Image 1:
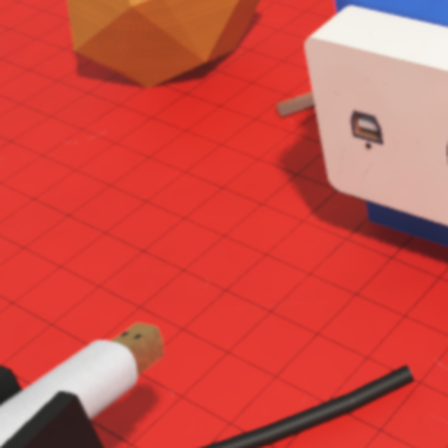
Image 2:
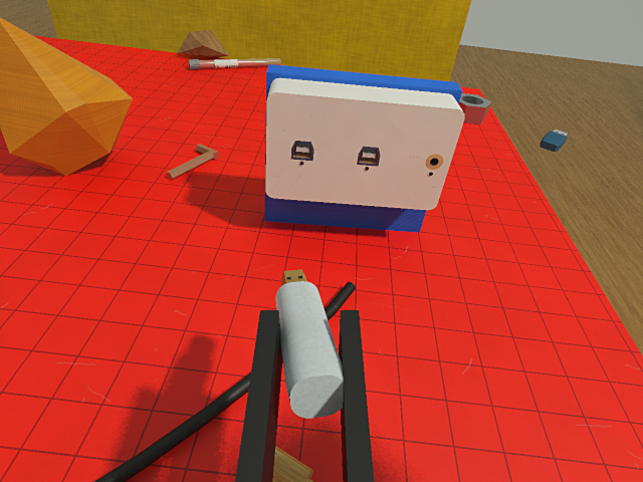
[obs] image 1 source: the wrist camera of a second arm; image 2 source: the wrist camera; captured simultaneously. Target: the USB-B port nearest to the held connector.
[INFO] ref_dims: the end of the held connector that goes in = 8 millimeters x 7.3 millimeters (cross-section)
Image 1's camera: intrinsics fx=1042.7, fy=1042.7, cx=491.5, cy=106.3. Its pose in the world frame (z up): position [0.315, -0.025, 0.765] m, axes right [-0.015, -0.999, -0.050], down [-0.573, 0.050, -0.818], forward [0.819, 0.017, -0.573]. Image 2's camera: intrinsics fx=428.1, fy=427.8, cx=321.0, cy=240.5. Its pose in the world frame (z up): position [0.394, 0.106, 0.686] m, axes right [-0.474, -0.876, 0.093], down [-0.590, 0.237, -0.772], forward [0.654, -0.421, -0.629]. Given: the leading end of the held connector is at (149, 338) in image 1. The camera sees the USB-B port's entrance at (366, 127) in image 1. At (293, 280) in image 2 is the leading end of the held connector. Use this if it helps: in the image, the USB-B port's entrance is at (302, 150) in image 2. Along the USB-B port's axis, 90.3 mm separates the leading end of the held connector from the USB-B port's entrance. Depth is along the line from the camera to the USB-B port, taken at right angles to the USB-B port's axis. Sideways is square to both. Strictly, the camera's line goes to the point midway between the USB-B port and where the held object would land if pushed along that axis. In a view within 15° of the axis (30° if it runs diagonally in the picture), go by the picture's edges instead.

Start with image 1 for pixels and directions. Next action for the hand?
Swing the held connector's rear end 6.6 degrees down in the image and 19.0 degrees away from the camera, pivoting on its tip. Turn it 5.3 degrees clockwise, as seen from its rear end. Shift the held connector 0.5 mm down in the image and 0.7 mm away from the camera. Then push it straight in.
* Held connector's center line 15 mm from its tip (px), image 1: (104, 370)
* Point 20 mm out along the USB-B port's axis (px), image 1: (326, 166)
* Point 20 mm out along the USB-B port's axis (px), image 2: (301, 171)
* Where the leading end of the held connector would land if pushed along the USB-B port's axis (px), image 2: (302, 149)
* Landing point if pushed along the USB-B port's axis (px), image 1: (365, 124)
